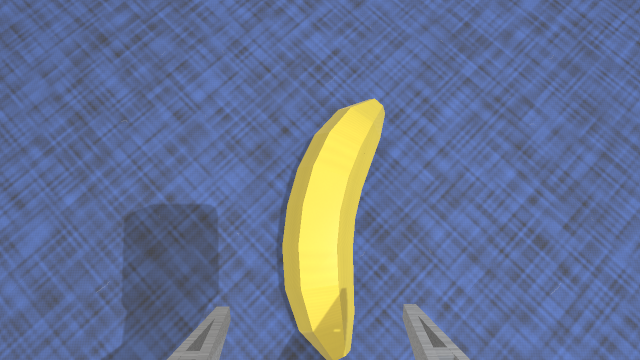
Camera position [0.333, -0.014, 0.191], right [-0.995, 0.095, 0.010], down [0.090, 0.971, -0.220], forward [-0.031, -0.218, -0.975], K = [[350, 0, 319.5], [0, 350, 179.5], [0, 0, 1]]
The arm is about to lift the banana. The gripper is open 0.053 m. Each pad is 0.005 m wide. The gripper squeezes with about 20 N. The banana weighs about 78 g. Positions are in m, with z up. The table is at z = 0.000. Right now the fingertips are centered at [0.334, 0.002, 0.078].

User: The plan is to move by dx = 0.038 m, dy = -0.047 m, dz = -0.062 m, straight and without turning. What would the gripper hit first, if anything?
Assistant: The banana

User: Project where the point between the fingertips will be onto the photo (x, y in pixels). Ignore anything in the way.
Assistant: [232, 204]

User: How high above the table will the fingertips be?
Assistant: 0.015 m
